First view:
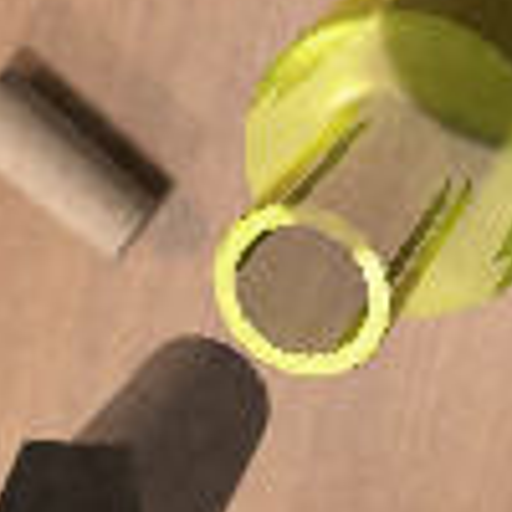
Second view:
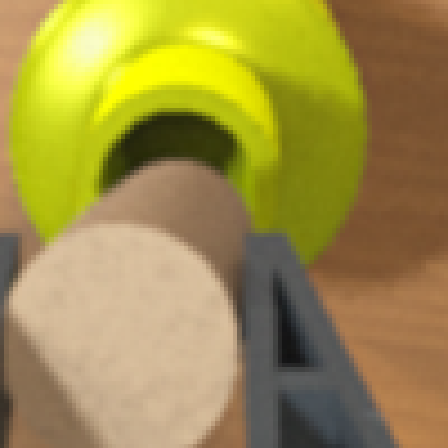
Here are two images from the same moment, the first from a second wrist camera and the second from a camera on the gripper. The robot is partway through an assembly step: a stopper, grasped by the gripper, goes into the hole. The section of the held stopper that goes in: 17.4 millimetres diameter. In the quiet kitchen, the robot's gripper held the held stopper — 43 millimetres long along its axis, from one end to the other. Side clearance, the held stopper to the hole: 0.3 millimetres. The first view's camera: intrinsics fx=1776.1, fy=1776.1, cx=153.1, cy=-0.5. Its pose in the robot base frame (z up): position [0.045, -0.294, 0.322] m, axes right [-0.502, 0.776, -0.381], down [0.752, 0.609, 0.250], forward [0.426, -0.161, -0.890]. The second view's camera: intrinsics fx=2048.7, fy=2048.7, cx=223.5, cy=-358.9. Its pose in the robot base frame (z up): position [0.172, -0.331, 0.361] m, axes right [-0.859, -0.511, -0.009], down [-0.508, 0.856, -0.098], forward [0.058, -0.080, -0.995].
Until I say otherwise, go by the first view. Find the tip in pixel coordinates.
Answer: (205, 396)
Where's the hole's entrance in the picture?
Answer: (300, 291)
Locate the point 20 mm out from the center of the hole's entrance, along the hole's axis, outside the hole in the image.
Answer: (247, 359)
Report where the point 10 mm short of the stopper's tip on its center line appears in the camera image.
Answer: (171, 445)
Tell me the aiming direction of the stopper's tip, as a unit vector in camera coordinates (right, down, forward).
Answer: [0.38, -0.32, 0.87]
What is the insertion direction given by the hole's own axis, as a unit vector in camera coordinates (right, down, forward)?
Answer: [0.38, -0.25, 0.89]
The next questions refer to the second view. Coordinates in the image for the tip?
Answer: (177, 239)
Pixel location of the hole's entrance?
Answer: (176, 190)
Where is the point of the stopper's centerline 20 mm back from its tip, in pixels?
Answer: (153, 283)
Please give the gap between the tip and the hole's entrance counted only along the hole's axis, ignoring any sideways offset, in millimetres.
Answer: 32.0
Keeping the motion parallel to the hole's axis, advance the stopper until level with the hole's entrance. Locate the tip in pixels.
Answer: (186, 184)
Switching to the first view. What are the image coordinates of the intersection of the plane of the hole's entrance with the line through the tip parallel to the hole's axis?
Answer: (296, 281)
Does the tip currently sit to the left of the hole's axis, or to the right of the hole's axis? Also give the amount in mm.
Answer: 0.6 mm left
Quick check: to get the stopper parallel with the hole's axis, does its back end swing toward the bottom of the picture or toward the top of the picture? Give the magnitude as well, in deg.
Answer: 4° up
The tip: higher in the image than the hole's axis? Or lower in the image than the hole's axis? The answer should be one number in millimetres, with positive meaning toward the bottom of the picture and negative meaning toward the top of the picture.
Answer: -1.2
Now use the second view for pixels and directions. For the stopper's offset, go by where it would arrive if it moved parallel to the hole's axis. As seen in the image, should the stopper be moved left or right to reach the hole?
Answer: Left
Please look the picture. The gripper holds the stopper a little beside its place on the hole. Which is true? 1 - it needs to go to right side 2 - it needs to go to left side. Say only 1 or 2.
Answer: 2
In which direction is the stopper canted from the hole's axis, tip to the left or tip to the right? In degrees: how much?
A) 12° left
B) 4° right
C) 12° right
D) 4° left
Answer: B
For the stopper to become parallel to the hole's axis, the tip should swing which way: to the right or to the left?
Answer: left
